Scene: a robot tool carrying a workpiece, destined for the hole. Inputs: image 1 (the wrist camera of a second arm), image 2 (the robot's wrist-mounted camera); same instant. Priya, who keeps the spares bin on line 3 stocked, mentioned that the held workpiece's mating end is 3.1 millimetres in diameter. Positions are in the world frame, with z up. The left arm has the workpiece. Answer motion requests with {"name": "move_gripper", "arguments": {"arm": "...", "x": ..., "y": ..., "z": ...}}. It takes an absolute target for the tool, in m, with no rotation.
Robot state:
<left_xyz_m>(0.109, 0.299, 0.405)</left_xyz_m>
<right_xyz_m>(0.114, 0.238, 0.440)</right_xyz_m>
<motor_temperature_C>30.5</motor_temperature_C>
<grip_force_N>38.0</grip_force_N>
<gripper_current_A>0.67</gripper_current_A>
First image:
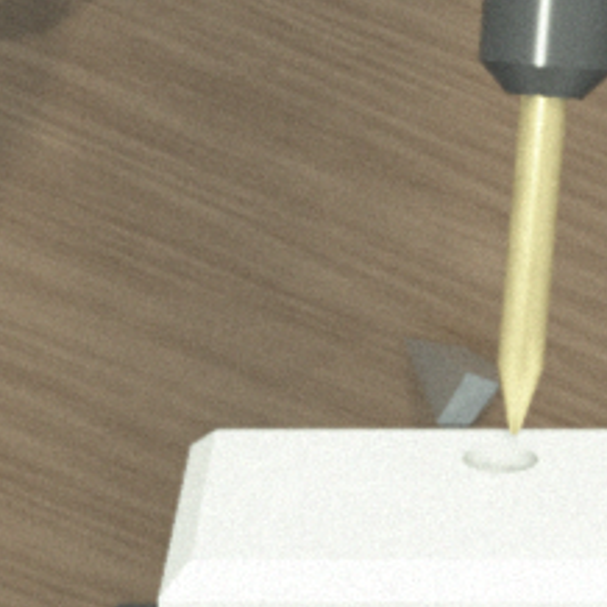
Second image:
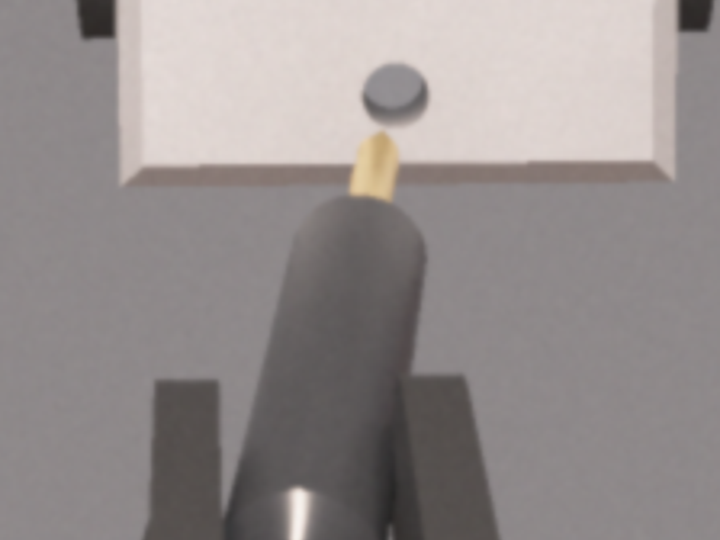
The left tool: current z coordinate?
0.405
